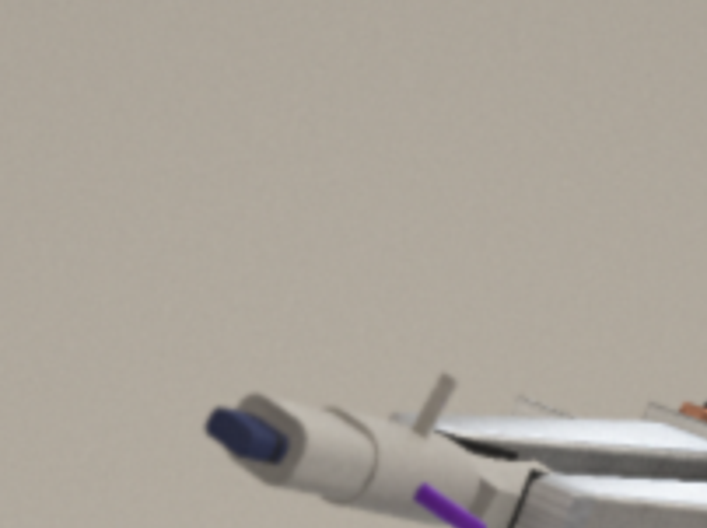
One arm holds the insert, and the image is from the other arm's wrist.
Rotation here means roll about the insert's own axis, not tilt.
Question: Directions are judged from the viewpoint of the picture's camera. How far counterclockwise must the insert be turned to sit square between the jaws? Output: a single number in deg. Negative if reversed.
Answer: +10
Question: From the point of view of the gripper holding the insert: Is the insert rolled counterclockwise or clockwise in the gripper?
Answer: counterclockwise
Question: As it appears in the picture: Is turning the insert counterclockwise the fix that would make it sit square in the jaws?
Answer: yes
